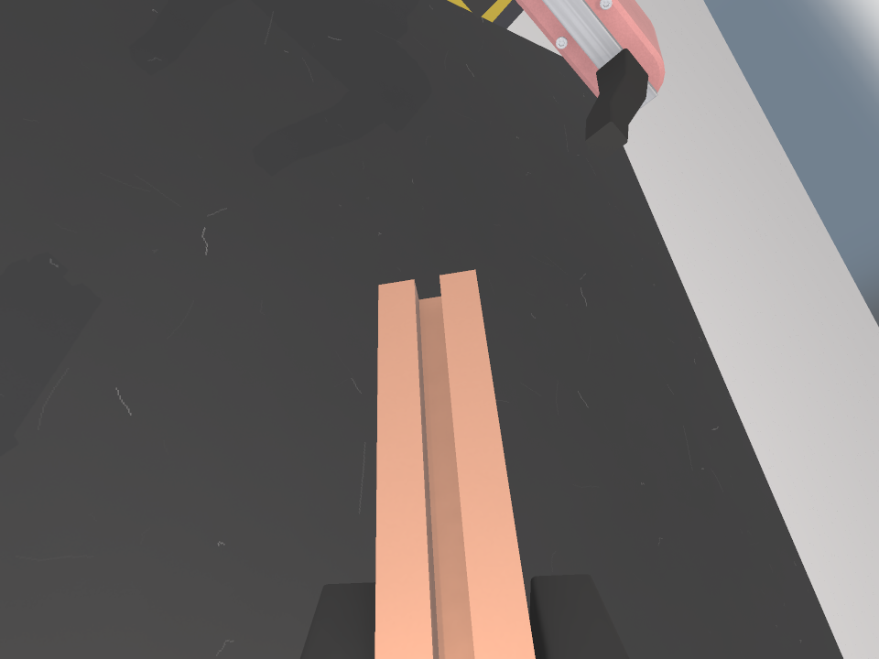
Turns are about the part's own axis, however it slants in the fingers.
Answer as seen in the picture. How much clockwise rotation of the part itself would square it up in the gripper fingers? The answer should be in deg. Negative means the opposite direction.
8

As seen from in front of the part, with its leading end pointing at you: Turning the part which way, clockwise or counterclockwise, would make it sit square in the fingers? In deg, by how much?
8° counterclockwise

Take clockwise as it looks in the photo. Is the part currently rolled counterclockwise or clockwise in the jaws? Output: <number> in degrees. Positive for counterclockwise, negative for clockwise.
8
